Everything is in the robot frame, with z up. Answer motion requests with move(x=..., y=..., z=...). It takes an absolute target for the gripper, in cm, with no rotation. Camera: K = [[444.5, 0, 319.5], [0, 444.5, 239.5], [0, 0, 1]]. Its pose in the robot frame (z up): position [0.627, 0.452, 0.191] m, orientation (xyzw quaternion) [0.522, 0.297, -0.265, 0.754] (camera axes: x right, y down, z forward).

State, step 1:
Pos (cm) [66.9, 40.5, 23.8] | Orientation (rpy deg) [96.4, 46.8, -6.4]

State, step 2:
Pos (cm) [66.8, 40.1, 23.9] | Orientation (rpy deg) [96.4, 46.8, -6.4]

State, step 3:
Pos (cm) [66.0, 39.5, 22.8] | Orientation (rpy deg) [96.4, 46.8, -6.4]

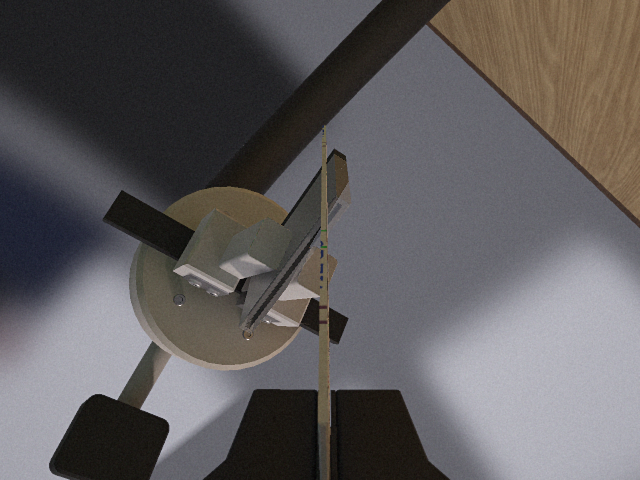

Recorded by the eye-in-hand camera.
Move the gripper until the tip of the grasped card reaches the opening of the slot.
move(x=66.6, y=39.1, z=24.9)
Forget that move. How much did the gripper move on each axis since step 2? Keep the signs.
[-0.8, -0.6, -1.1]
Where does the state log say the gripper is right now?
[66.0, 39.5, 22.8]
